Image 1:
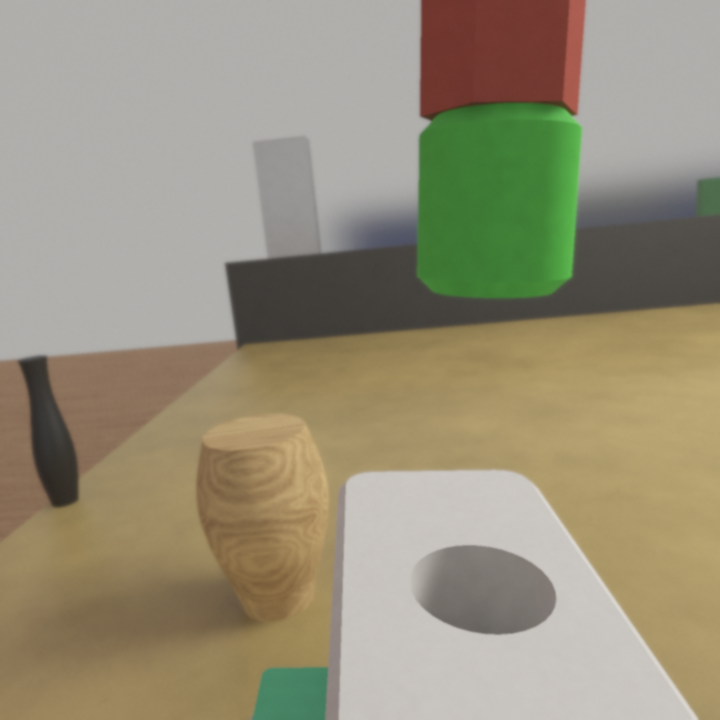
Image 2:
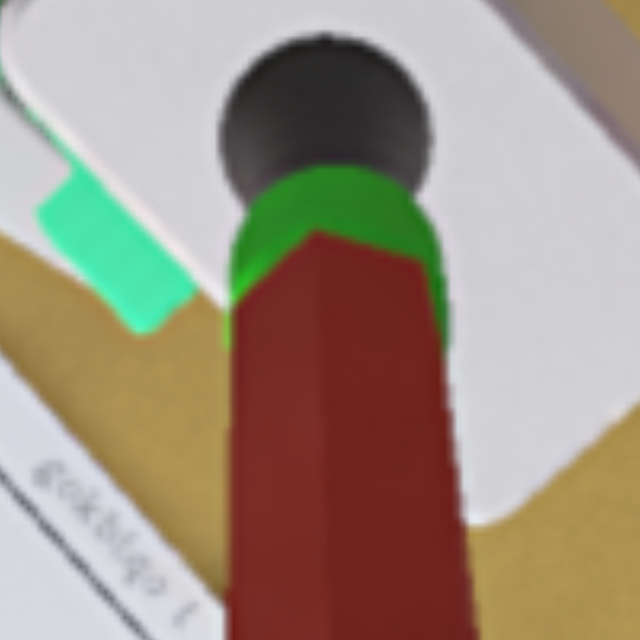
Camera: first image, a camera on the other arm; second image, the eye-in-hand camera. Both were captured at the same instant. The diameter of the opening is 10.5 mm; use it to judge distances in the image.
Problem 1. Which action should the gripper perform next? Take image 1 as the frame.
It's lined up and straight, so slide it straight in.
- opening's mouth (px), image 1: [481, 584]
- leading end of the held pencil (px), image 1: [491, 290]
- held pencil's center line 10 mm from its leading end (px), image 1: [498, 125]
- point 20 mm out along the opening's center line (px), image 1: [493, 314]
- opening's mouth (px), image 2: [325, 141]
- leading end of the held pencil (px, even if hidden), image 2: [336, 266]
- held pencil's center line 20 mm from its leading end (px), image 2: [343, 404]
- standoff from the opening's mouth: 21.6 mm
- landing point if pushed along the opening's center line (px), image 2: [330, 140]
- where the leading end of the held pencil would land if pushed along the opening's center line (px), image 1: [478, 583]
